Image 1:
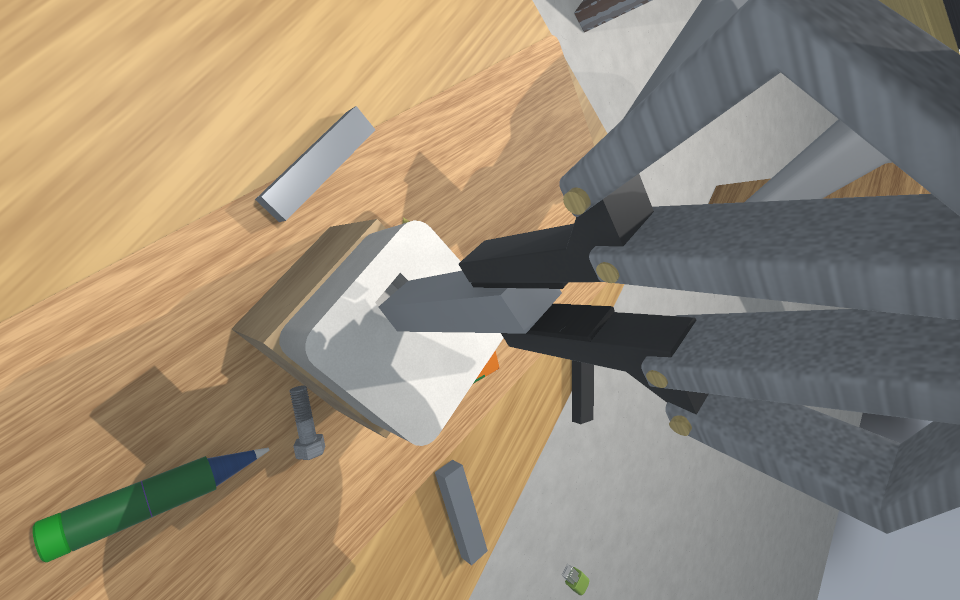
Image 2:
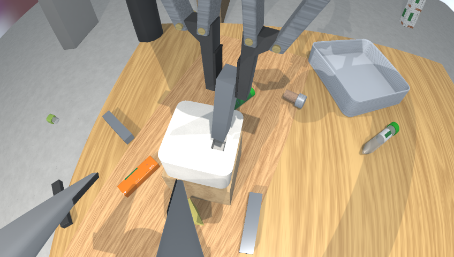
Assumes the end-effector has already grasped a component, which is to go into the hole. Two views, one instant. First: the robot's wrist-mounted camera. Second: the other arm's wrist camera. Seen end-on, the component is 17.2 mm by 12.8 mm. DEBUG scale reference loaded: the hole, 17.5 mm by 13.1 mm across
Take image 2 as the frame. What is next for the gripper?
Swing the component's tail end 2.6 degrees left, pivoting on its tip. Turn it 9.8 degrees counterclockwise, as seen from its tail end. Shift the component 1 mm left and 5 mm toward the camera. Then guide it straight in.
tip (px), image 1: (402, 305)
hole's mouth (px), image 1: (398, 297)
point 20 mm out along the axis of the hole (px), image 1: (420, 297)
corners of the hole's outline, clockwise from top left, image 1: (400, 272), (420, 292), (396, 323), (374, 302)
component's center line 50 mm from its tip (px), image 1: (469, 299)
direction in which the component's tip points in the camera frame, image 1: [-0.56, 0.04, 0.83]
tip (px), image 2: (220, 132)
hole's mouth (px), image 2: (219, 142)
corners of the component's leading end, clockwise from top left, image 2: (218, 123), (230, 128), (223, 142), (211, 137)
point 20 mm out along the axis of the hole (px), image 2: (219, 131)
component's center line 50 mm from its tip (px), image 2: (225, 101)
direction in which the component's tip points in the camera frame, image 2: [-0.10, 0.51, 0.86]
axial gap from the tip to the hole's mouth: 11 mm
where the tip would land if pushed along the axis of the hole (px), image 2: (220, 138)
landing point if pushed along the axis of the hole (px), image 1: (391, 305)
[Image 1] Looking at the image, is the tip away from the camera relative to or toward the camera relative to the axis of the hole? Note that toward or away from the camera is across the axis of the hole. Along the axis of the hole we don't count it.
toward
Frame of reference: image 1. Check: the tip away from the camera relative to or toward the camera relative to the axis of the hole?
toward
